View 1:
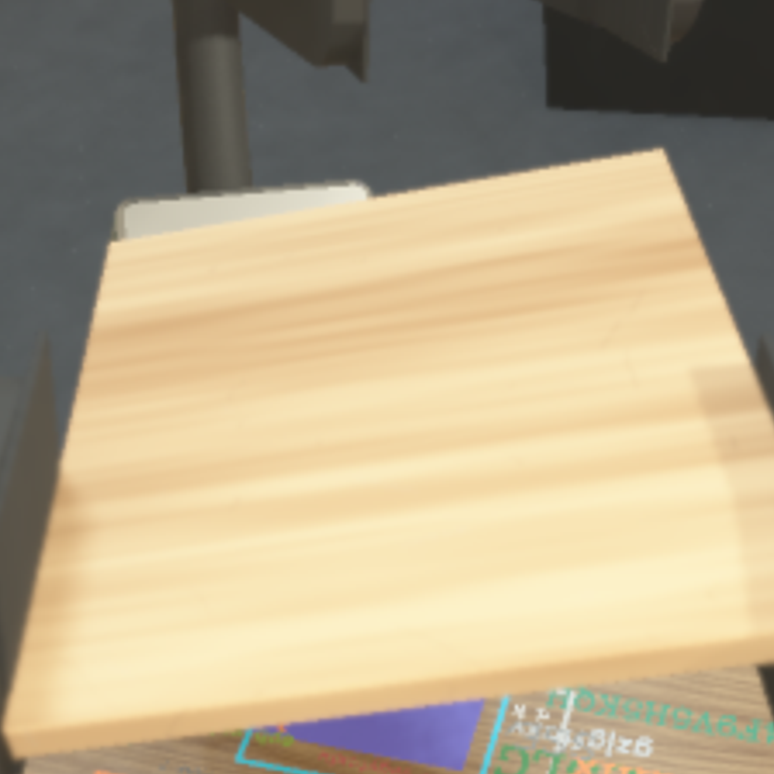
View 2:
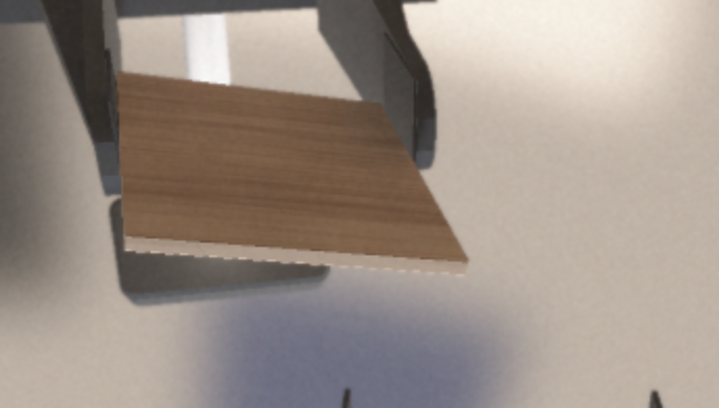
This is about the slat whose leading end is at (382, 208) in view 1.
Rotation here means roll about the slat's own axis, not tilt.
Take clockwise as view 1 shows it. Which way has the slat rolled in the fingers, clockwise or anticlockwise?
Anticlockwise
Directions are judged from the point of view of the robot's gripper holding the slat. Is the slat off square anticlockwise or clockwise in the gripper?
Anticlockwise
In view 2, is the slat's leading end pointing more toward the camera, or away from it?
Toward
